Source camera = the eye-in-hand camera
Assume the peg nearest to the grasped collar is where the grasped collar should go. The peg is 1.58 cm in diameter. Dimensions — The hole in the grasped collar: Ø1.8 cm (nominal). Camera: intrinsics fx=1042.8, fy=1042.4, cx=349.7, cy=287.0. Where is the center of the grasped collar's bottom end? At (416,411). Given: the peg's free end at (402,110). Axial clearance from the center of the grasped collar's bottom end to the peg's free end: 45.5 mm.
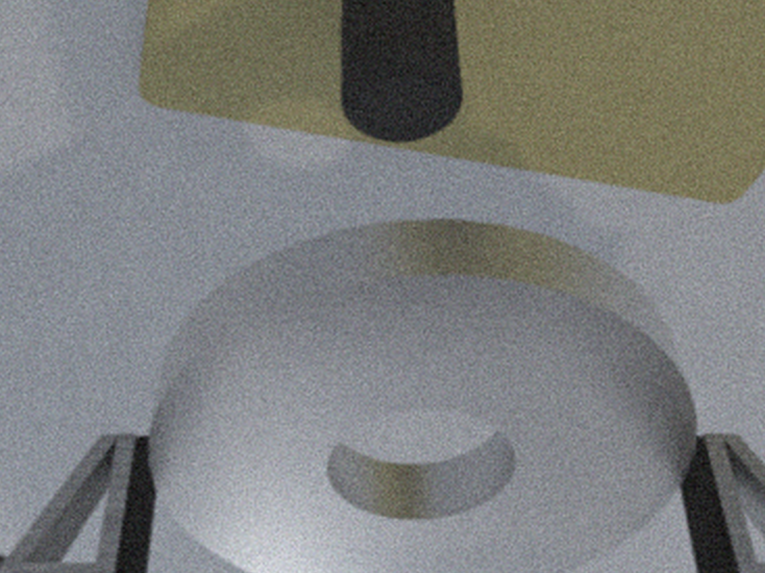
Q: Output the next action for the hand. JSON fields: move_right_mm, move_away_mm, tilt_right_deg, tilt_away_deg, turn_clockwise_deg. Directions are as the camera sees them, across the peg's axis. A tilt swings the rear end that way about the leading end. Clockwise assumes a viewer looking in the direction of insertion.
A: {"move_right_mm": -0.3, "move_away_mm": 3.3, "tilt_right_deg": -1, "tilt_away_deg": 9, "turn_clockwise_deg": 0}

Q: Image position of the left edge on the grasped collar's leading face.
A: (162,424)

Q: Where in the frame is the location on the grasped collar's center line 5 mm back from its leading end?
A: (419,452)

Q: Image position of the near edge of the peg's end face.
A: (400,76)

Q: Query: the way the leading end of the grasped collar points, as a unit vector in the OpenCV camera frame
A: [-0.01, -0.70, 0.71]

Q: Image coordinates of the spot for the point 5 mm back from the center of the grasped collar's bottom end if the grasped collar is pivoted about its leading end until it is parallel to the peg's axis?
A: (418,456)

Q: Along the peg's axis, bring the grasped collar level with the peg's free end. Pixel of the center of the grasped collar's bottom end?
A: (403,91)
